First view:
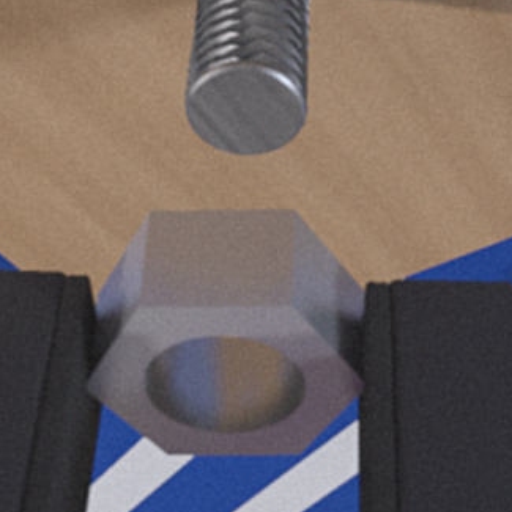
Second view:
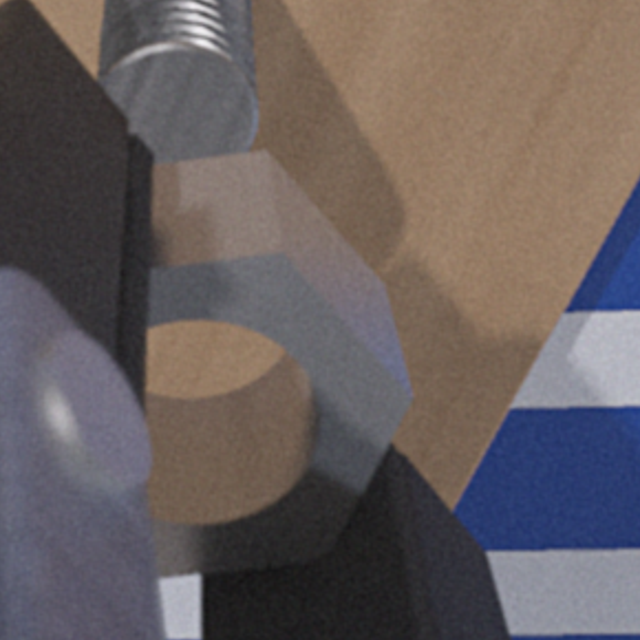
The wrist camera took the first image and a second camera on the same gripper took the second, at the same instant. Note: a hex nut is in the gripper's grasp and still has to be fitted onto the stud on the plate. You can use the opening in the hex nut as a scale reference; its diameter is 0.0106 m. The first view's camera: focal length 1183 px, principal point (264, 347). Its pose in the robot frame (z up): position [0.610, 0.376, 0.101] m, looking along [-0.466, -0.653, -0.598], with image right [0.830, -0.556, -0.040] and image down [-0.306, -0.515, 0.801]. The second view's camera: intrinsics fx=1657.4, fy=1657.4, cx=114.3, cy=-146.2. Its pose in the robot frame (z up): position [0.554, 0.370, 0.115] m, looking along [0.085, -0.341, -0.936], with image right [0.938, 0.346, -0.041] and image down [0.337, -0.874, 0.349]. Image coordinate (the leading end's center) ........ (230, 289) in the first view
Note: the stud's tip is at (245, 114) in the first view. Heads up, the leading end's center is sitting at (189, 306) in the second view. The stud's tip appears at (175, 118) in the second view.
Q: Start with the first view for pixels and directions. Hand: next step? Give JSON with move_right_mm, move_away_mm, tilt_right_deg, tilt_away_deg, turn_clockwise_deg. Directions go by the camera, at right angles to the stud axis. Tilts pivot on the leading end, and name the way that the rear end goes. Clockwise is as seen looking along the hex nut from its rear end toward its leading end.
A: {"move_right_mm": 0.1, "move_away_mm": 1.0, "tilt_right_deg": -1, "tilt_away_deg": 2, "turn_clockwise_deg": 0}
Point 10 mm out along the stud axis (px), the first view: (238, 205)
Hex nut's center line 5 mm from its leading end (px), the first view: (227, 345)
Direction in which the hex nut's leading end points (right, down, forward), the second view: [0.01, -0.34, 0.94]
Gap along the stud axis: 18.9 mm
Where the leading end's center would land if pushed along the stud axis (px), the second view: (189, 109)
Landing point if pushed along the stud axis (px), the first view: (244, 104)
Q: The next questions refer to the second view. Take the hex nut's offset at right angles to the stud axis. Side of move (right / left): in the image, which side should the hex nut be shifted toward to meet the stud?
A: Left
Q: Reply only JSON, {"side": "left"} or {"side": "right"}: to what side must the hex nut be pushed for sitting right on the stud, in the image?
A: {"side": "left"}
